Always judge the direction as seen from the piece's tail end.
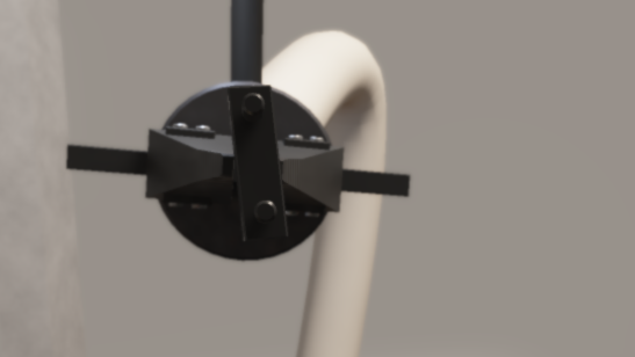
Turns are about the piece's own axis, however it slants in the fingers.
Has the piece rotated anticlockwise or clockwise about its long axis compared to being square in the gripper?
Clockwise

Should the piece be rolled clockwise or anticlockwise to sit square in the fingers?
Anticlockwise
